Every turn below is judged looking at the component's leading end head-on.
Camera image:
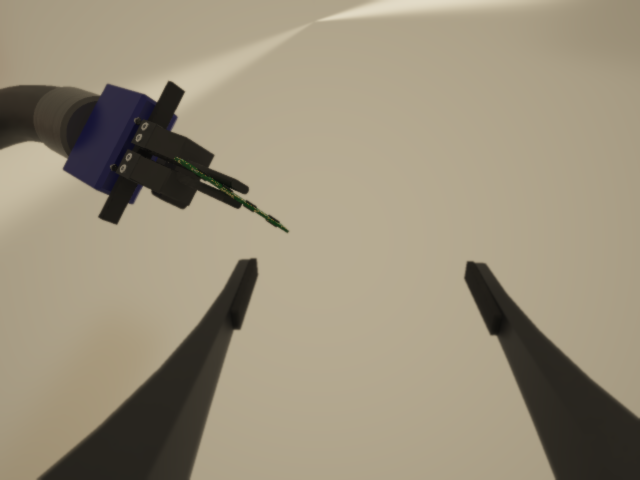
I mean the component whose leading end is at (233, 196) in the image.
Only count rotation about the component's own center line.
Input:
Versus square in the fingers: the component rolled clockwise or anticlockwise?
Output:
clockwise
